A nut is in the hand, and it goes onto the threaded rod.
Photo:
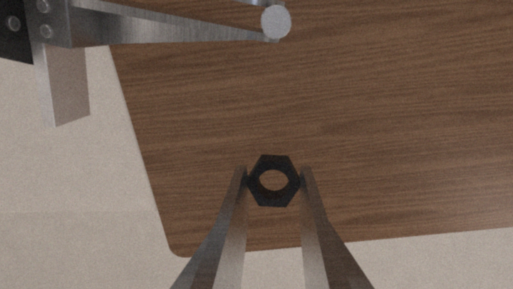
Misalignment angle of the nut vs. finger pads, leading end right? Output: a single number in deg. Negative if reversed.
2

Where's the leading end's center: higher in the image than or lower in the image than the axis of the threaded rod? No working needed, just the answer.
Lower

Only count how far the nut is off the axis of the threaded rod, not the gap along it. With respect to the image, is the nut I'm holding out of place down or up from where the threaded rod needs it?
down

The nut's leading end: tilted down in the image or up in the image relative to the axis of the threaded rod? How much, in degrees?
Down, 5°

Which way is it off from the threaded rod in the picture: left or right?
Left

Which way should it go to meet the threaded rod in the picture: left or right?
Right

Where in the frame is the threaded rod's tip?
(276, 22)

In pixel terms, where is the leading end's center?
(274, 176)

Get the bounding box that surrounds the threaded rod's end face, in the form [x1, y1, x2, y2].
[260, 5, 291, 38]

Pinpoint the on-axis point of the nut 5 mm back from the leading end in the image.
(273, 181)

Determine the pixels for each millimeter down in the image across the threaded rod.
3.5

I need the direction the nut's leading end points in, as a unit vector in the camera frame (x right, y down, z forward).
[0.01, -0.38, 0.93]

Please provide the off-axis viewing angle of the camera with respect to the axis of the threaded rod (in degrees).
1°

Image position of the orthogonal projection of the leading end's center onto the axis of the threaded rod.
(276, 22)

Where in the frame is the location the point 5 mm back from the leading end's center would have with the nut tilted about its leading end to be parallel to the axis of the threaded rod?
(274, 182)

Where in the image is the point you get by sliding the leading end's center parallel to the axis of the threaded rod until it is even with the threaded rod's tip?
(274, 167)

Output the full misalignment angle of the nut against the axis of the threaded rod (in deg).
5°
